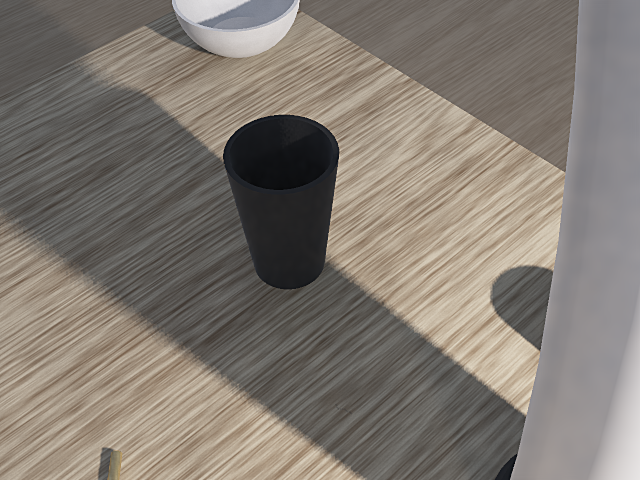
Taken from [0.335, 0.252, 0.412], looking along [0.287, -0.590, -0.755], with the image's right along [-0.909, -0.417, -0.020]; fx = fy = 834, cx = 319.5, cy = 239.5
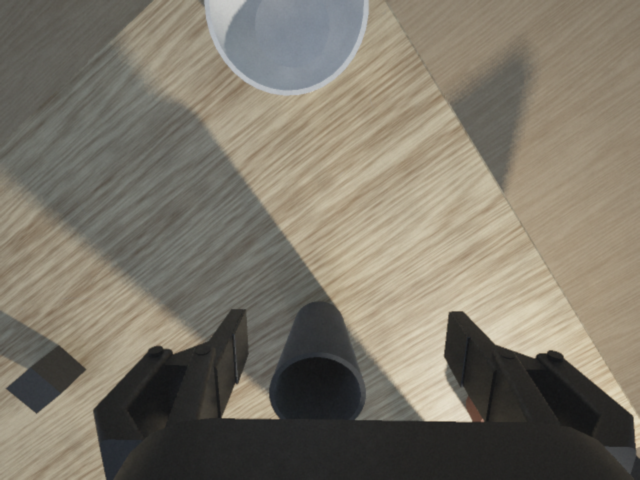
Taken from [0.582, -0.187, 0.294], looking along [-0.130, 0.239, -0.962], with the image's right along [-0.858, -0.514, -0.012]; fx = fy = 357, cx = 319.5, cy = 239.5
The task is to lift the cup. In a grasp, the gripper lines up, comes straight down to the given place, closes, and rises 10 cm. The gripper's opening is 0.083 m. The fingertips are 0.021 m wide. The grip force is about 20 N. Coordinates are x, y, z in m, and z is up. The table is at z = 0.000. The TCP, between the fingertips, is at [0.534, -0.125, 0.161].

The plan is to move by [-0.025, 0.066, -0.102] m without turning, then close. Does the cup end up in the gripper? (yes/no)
yes

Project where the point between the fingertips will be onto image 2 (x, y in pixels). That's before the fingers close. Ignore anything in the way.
[319, 344]
